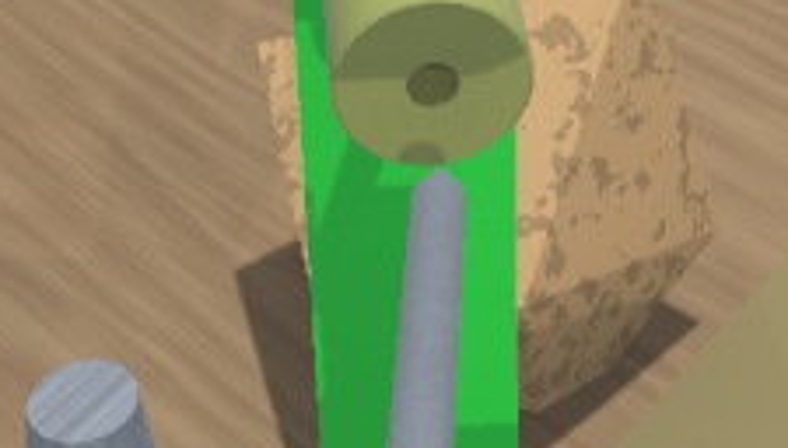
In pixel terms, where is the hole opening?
(433, 85)
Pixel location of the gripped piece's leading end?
(440, 177)
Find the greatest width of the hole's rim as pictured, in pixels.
54
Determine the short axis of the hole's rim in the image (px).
44
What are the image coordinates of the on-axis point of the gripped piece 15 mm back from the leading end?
(430, 311)
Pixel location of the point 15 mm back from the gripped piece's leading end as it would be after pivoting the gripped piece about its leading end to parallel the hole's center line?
(460, 312)
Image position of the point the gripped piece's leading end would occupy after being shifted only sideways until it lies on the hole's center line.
(446, 173)
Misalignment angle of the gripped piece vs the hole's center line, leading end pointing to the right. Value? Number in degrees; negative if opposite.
8
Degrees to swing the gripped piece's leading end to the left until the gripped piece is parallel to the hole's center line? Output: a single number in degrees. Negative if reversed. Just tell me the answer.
8
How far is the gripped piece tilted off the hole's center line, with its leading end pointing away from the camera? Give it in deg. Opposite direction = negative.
1
